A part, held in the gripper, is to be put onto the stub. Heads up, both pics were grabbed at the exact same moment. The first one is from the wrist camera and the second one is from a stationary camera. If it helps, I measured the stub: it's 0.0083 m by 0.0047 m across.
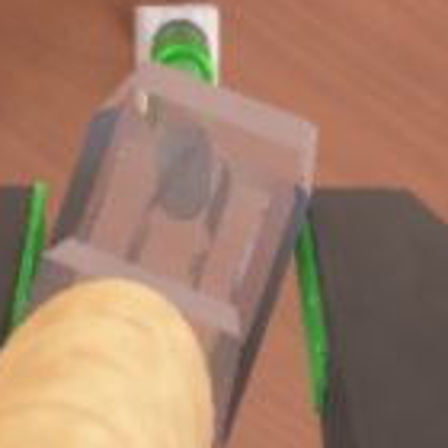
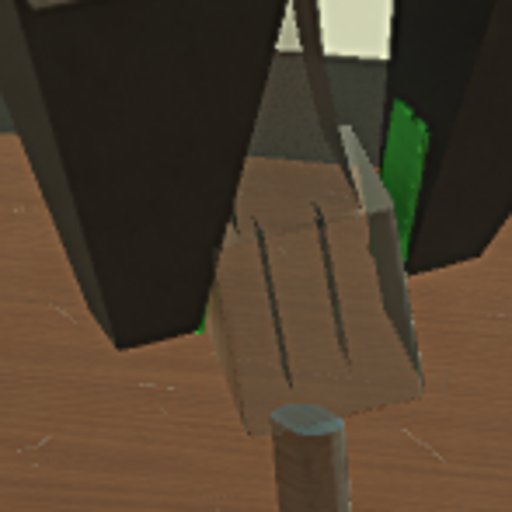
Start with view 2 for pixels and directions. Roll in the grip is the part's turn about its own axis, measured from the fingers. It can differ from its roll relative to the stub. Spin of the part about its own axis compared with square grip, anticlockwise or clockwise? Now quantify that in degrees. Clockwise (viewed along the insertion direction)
Clockwise, 19 degrees
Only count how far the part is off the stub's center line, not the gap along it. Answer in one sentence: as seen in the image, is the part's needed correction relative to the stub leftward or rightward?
Its needed correction is leftward.
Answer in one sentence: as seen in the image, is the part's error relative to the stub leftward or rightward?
Its error is rightward.
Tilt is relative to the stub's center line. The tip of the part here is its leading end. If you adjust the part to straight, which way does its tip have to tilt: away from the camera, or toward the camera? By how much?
Toward the camera, 7 degrees
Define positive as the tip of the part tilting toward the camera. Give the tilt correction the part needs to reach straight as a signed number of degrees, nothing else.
7
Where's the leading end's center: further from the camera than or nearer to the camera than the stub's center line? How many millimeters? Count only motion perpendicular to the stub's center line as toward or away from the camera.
Nearer, 1.0 mm
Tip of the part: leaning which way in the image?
Right
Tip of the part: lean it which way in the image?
Left
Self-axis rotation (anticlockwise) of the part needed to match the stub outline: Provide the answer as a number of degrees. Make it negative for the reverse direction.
19
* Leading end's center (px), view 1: [190, 201]
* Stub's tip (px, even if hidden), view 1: [183, 170]
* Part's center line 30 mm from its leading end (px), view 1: [123, 363]
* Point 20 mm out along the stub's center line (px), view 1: [185, 233]
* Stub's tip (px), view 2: [307, 419]
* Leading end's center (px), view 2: [316, 371]
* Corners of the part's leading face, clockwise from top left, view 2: [211, 345], [380, 304], [428, 398], [249, 442]
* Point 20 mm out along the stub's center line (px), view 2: [288, 198]
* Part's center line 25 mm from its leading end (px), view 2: [266, 105]
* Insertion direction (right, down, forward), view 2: [0.09, 0.94, 0.34]
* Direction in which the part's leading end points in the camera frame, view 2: [0.18, 0.88, 0.44]
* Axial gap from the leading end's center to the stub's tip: 4.7 mm
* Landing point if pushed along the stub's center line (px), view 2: [321, 422]
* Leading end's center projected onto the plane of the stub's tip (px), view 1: [190, 188]
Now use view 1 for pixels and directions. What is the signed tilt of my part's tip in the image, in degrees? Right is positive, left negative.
8°
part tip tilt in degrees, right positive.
8
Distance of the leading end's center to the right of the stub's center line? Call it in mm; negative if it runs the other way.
0.5
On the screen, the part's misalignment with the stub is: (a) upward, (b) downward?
(b) downward
